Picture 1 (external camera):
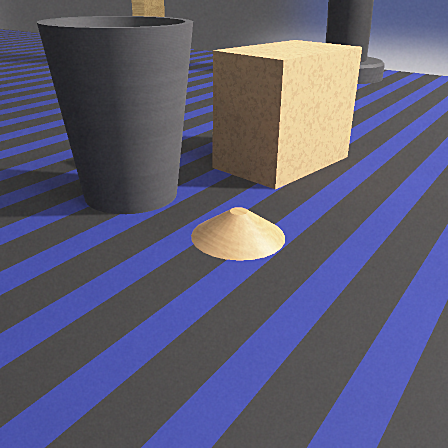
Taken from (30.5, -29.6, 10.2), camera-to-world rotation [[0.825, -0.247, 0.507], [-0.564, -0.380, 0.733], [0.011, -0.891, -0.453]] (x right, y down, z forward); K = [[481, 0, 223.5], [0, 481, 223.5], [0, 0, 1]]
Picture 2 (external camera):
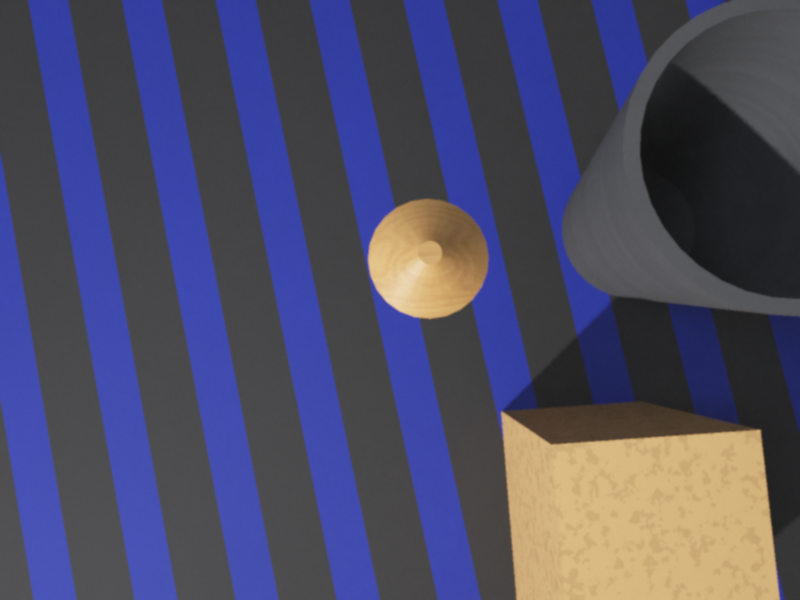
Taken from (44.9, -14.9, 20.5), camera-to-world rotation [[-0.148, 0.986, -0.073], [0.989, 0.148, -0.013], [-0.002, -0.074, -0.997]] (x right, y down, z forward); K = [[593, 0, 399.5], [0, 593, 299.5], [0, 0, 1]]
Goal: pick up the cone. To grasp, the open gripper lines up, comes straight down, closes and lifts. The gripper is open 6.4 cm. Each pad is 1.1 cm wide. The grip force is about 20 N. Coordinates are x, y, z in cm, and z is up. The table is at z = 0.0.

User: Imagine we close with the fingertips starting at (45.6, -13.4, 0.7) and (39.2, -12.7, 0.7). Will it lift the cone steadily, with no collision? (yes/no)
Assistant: no
